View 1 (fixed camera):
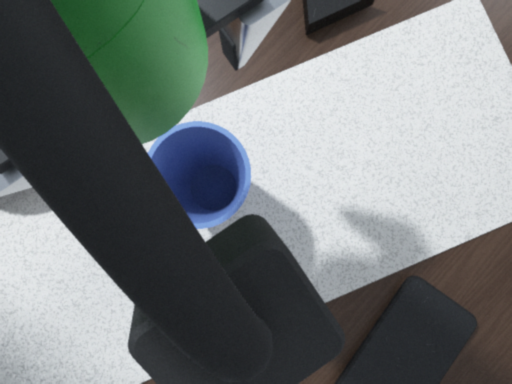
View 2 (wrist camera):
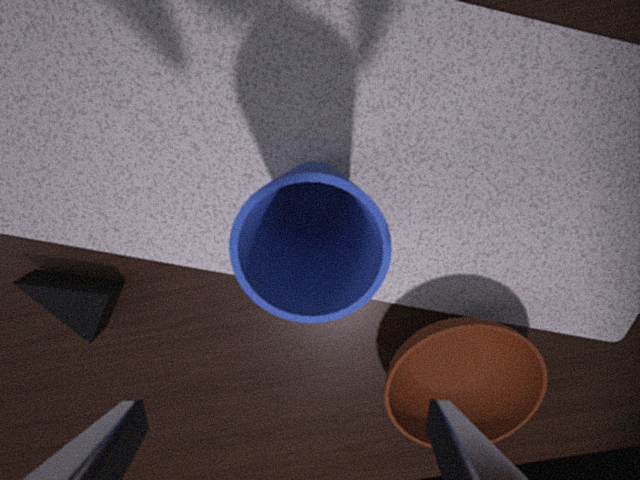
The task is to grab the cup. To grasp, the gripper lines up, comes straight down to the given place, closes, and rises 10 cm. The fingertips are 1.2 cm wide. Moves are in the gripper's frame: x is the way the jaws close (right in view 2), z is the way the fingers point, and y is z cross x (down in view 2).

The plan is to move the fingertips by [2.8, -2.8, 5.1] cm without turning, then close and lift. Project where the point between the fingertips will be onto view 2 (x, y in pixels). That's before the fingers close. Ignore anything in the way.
[364, 258]

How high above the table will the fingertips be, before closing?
11.0 cm

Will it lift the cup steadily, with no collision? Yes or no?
No

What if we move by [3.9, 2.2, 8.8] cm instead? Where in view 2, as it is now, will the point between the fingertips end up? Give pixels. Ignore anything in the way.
[373, 312]

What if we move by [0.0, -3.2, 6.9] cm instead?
[298, 233]

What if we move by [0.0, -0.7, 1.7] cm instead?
[290, 356]

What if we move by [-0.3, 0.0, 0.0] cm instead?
[276, 413]
